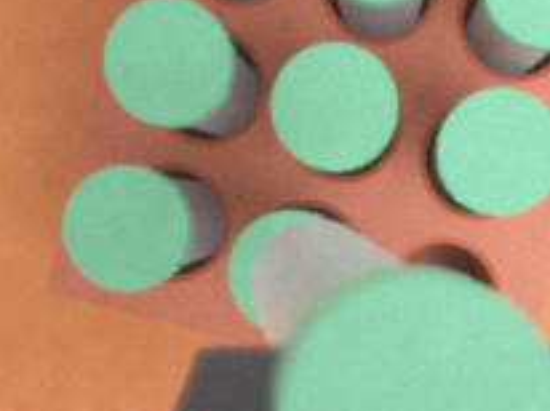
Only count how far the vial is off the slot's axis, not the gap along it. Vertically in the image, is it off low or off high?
High

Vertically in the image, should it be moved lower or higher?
Lower

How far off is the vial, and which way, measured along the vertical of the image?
7 mm toward the top

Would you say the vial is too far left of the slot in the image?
Yes

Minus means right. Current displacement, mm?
17 mm

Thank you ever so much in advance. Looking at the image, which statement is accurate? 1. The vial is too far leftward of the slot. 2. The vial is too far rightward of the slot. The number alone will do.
1

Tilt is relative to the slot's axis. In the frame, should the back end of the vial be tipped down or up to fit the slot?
up

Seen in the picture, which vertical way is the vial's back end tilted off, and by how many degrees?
Down, 2.3°

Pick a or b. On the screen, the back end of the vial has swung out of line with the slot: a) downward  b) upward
a

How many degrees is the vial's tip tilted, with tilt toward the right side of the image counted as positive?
-6.6°

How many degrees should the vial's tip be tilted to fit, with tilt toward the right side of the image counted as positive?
6.6°
